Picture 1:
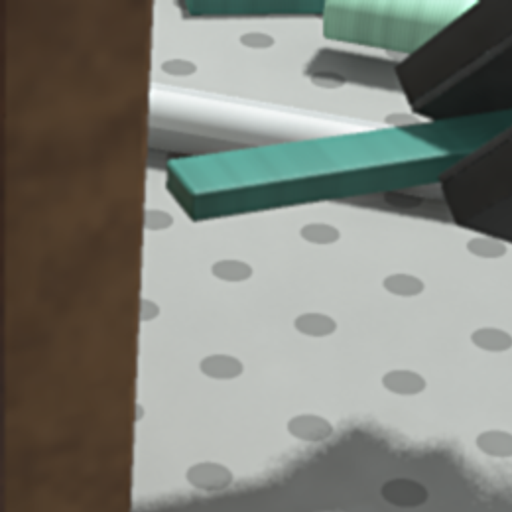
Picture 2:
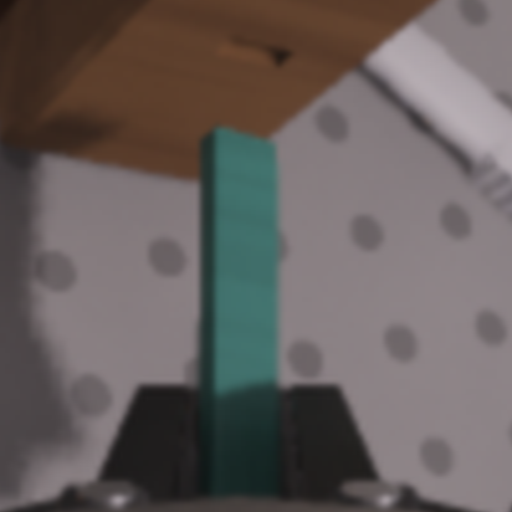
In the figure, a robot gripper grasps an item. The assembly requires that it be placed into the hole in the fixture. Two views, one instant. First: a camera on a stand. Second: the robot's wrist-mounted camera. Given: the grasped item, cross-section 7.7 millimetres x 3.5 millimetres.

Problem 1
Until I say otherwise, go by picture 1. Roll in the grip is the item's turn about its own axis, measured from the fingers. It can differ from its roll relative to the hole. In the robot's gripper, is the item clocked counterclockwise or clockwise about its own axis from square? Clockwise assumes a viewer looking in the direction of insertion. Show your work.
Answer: Across its leading end, its midline runs from (177, 206) to (179, 176)
Square in the fingers, that would run from (174, 200) to (182, 182)
So it's rolled about 31° clockwise
Answer: clockwise

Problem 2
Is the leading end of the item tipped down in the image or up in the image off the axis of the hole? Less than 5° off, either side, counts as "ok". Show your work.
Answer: Leading end at (178, 191)
30 mm back along its center line: (433, 152)
If it were straight, that would be at (426, 144)
The difference has a component of 8.7 px down in the image
At about 9.25 px/mm, that's 8.7 / 9.25 = 0.9 mm
Its rear end leans asin(0.9 / 30) = 2° that way, so its leading end points up in the image
Answer: ok

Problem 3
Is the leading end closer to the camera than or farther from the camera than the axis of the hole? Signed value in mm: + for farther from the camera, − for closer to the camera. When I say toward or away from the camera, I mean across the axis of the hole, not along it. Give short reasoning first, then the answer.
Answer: Picture 1: leading end at (178, 191), hole at (82, 191)
Picture 2: leading end at (238, 139), hole at (254, 52)
Let g be the gap along the axis, d the offset away from picture 1's camera, and s the offset downward in picture 1
s ≈ 1.9 mm
In picture 1 it looks 9.9 mm out along the axis: 0.94 g - 0.35 d = 9.9
In picture 2 it looks 8.8 mm out along the axis: 0.88 g + 0.43 d + 0.21 s = 8.8
Solving: g = 10.1 mm, d = -1.1 mm
Answer: -1.1
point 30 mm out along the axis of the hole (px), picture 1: (337, 143)
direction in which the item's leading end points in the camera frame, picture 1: [-0.92, 0.19, -0.33]
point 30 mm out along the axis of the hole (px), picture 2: (270, 315)
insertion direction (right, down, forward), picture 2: [-0.05, -0.95, 0.29]
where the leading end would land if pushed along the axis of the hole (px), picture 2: (233, 53)
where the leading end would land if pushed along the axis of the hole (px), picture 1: (89, 208)
